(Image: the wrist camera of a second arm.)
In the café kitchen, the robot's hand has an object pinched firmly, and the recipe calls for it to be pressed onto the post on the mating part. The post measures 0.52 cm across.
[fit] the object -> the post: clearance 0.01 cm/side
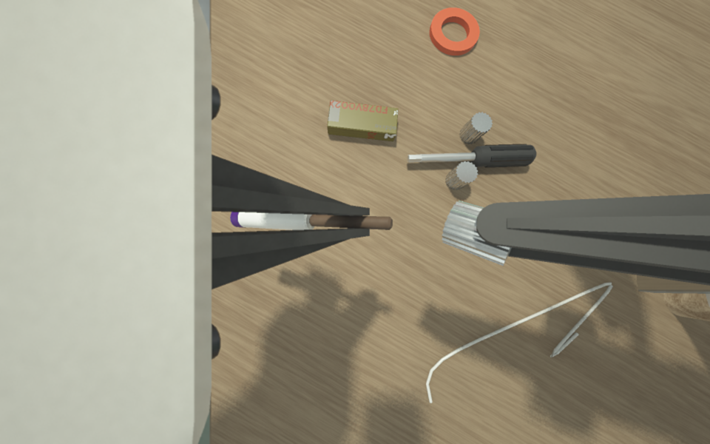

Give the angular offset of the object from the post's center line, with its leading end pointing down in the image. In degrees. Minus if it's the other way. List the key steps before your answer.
Leading end at (451, 222)
10 mm back along its center line: (479, 231)
If it were straight, that would be at (481, 223)
The difference has a component of 8.5 px down in the image
At about 2.86 px/mm, that's 8.5 / 2.86 = 3.0 mm
Its back end leans asin(3.0 / 10) = 17° that way, so its leading end points up in the image
Final answer: -17
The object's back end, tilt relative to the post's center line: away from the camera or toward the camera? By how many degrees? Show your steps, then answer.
If it were straight, the object would be seen about 88° from end-on
It's seen about 77° from end-on
Its back end leans 88 - 77 = 11° toward the camera, so its leading end points away from the camera
Final answer: Toward, 11°
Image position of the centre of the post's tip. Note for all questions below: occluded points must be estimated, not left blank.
(391, 223)
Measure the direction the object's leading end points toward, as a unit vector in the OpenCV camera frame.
[-0.77, -0.33, 0.54]
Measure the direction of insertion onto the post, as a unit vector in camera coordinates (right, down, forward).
[-0.92, -0.03, 0.38]
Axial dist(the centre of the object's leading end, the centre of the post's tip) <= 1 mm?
No
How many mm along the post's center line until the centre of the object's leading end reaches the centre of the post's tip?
21.3 mm
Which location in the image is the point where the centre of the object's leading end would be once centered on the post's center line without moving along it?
(451, 225)
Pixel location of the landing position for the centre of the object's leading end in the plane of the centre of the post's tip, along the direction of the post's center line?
(394, 220)
